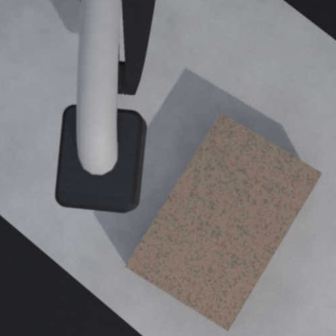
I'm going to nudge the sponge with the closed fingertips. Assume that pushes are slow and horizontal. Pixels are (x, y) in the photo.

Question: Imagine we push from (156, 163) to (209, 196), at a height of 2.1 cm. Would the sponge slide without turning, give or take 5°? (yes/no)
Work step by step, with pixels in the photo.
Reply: In the photo, it goes mostly right.
The center of mass is at (222, 222).
The push's line passes above the center of mass.
Pushing right, above the center of mass, turns it clockwise.
Answer: no
